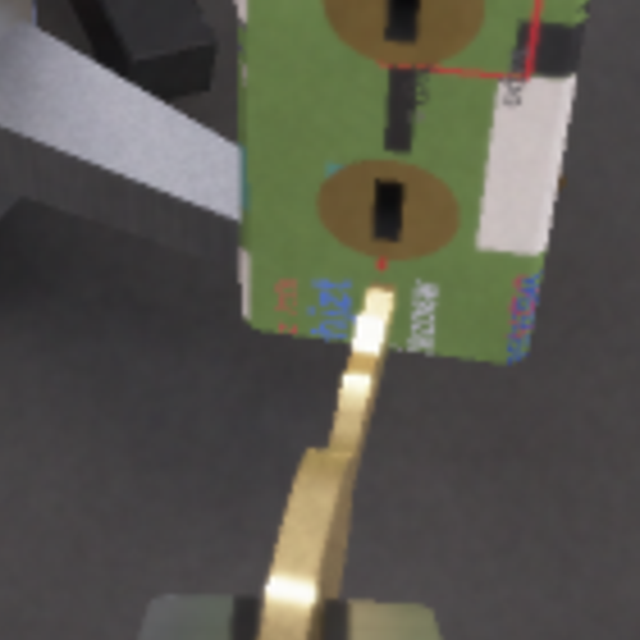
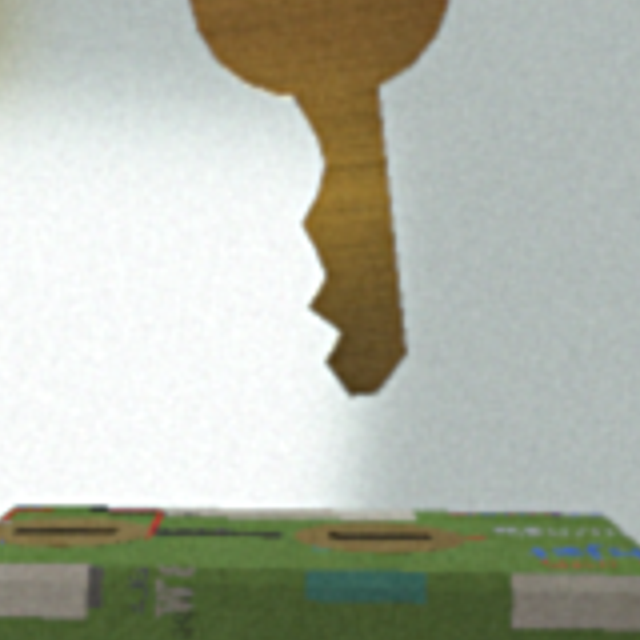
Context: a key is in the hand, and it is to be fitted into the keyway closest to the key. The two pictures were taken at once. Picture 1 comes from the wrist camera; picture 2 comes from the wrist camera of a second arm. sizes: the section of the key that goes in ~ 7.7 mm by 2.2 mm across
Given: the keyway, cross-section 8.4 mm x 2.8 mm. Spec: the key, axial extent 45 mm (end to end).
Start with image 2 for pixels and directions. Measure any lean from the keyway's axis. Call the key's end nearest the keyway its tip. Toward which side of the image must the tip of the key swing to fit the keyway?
Left
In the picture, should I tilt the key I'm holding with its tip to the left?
Yes
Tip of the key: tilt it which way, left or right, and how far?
7° to the left
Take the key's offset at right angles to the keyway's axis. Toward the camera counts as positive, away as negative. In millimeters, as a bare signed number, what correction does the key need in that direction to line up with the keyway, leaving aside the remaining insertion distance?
0.9
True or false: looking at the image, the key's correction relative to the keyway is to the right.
True
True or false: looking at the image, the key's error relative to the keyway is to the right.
False
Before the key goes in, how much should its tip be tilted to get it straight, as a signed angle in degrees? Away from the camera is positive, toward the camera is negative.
-4°
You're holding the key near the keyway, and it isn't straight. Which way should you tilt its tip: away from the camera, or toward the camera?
toward
